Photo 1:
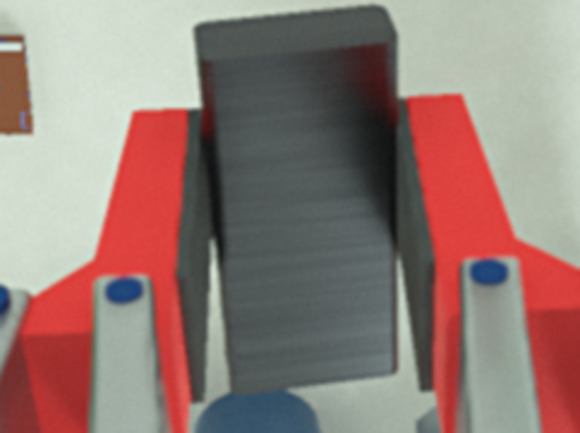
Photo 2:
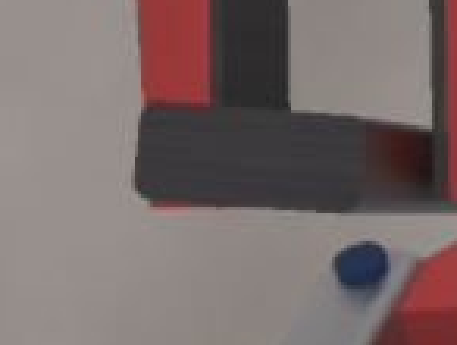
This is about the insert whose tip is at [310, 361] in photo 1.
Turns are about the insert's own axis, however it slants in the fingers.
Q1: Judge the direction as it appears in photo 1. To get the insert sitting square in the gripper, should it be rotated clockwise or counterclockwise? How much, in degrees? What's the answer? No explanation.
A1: 6° clockwise

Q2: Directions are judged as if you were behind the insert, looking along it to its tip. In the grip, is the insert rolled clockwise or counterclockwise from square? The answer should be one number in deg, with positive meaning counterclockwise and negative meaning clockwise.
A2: 6
